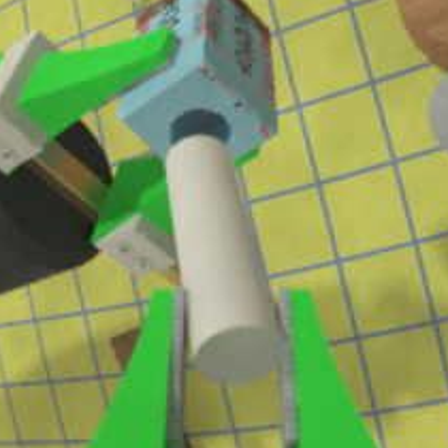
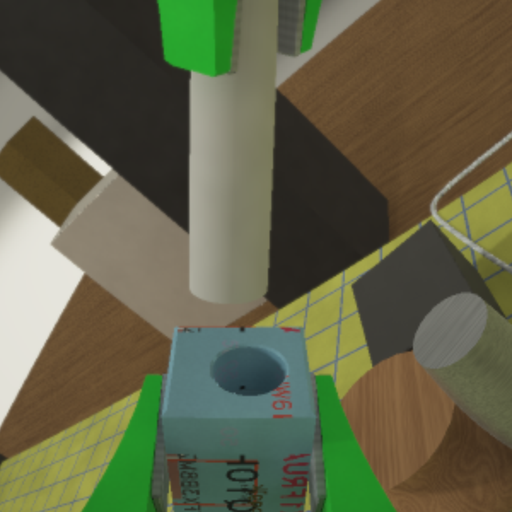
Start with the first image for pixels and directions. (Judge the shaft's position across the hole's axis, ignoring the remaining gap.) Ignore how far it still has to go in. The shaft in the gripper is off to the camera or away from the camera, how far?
To the camera, 5.2 mm.

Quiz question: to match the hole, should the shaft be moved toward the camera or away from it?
Away from it

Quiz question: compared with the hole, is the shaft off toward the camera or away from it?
Toward it

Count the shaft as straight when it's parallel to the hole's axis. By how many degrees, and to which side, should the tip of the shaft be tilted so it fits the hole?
8° to the right

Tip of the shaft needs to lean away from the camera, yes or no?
No
